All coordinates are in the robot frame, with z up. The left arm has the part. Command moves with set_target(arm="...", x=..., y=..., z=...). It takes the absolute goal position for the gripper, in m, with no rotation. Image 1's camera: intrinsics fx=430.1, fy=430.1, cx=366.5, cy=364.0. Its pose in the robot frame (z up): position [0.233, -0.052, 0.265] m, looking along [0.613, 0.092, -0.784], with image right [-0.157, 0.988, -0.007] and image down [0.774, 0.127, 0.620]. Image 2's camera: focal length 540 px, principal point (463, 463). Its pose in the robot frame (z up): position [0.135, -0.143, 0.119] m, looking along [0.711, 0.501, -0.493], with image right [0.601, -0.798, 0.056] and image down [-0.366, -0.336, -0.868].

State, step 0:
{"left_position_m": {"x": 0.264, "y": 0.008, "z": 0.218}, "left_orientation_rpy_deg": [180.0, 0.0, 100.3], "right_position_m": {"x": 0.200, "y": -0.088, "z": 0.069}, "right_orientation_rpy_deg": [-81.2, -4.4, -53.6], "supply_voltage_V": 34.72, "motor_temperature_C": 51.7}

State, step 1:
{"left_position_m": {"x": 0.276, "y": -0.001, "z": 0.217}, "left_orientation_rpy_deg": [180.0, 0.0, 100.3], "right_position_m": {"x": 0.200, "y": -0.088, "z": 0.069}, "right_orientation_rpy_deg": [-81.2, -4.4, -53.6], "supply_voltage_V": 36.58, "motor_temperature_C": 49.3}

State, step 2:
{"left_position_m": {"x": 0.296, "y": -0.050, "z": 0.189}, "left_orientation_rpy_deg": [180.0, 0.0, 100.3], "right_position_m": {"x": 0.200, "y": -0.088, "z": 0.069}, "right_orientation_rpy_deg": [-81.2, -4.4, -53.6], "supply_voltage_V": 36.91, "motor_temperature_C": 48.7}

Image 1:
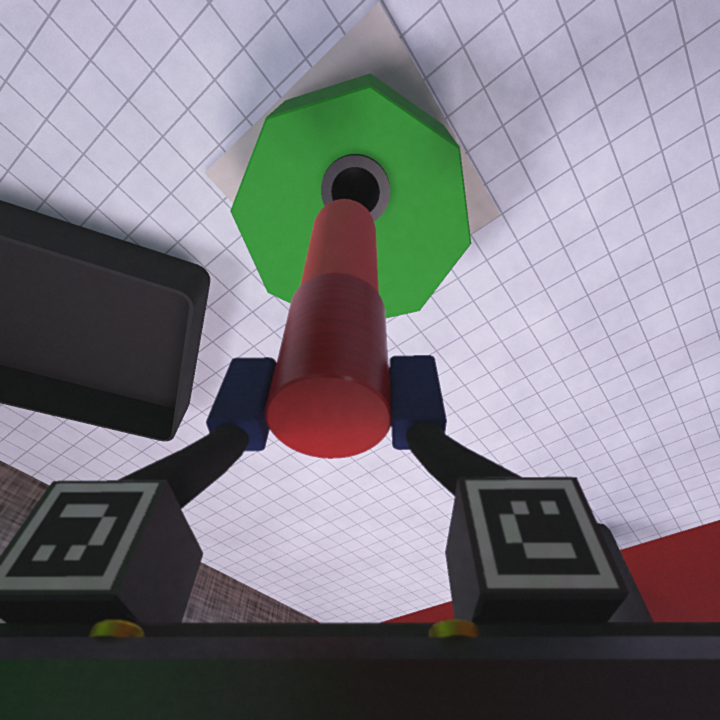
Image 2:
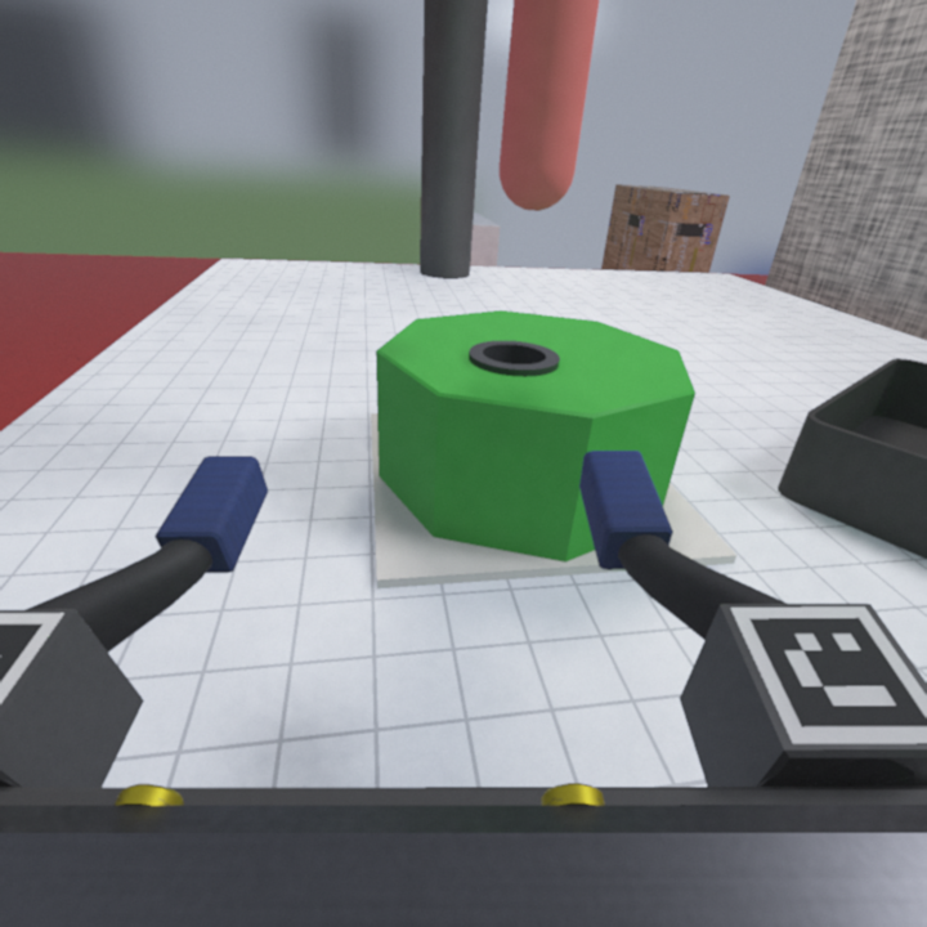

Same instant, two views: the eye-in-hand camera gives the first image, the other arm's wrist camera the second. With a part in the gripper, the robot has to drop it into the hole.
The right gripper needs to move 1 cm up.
set_target(arm="right", x=0.200, y=-0.088, z=0.079)
